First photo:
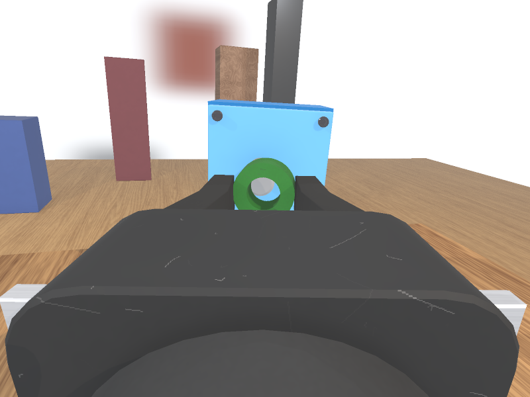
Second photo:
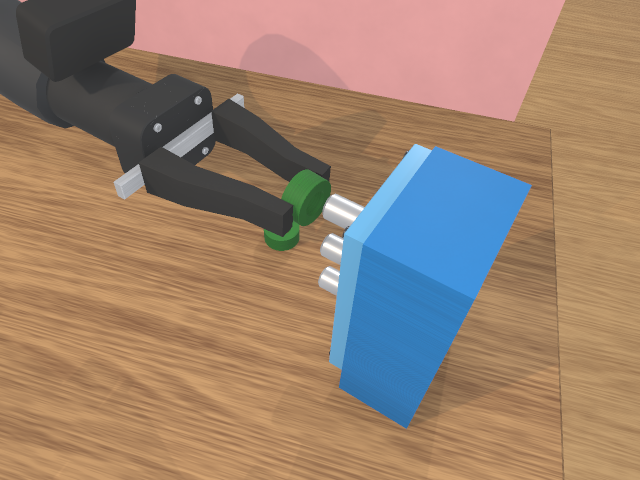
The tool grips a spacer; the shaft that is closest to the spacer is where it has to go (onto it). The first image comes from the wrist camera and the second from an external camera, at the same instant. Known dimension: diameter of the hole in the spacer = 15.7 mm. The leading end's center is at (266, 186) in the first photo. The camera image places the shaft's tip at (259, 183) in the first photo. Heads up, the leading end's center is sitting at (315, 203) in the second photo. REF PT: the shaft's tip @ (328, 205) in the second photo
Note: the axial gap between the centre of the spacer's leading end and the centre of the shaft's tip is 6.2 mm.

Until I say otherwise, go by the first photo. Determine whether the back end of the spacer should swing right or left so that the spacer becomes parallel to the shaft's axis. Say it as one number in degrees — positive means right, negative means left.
7
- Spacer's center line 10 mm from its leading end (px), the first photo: (264, 191)
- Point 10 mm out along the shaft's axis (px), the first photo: (259, 188)
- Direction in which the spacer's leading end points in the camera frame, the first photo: [0.12, -0.31, 0.94]
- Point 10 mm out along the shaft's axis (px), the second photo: (312, 197)
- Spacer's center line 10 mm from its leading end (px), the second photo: (301, 195)
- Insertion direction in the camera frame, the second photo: [0.85, 0.43, -0.31]
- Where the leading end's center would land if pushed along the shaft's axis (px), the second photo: (324, 208)
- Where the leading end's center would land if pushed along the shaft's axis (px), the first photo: (266, 182)

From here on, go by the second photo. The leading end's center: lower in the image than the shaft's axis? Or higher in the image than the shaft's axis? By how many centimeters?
Lower, 0.24 cm
